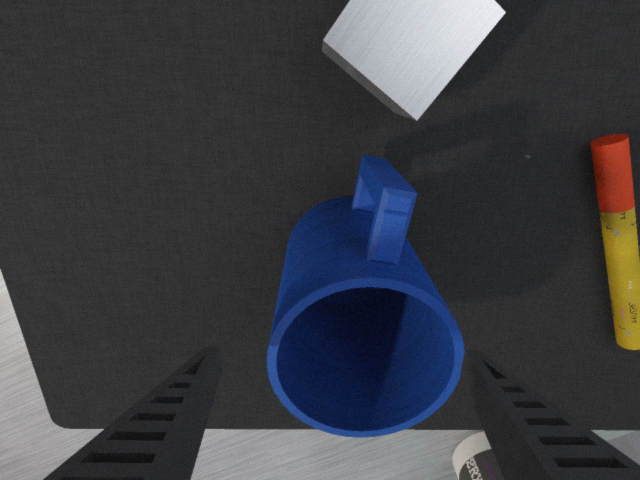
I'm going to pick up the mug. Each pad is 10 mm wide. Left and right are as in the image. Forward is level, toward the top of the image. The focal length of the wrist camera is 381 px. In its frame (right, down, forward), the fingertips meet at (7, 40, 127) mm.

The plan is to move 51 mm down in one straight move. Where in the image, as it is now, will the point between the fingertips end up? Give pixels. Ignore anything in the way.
(335, 286)

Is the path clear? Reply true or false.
false

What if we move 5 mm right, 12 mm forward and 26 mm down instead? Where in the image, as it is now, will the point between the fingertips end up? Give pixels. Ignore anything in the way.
(352, 291)

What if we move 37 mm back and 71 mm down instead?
(332, 328)
